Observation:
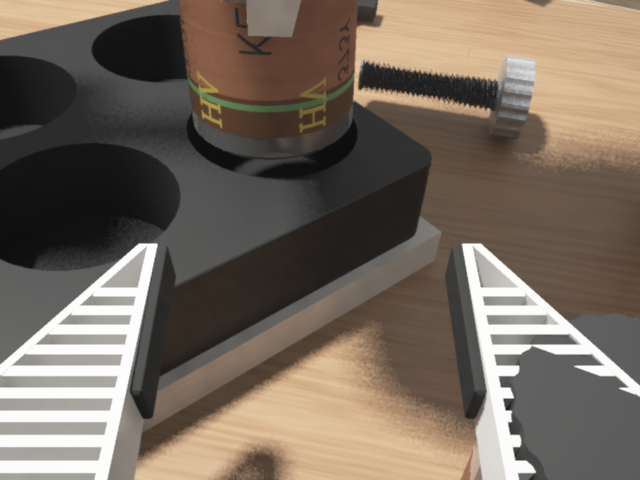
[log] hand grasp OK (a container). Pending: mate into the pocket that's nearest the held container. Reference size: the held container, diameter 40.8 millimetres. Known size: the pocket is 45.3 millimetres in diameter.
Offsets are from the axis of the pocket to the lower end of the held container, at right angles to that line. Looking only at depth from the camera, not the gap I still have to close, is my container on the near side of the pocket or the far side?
It's on the near side.

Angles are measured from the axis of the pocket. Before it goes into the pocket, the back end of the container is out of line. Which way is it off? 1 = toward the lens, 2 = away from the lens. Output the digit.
2

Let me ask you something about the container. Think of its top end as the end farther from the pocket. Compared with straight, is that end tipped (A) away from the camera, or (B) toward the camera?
A

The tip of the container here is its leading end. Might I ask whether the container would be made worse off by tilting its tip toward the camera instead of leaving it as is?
Yes

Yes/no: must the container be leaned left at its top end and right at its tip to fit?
no

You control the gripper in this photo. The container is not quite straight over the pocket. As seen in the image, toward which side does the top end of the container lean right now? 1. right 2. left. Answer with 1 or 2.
2

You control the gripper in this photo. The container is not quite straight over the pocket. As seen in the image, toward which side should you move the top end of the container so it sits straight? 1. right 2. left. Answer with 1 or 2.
1
